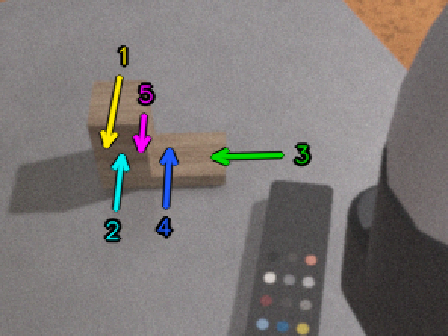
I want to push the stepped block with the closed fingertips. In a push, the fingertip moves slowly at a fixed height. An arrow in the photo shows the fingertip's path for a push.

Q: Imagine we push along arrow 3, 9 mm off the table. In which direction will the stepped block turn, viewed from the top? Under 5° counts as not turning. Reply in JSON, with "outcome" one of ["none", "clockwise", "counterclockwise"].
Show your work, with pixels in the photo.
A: The push goes from (280, 155) to (214, 157).
In the photo, it goes mostly left.
The center of mass is at (137, 139). Projected to the push's height, it's at (140, 157).
The push's line passes through the center of mass.
Pushing left, through the center of mass, slides it with almost no turn.
Answer: {"outcome": "none"}
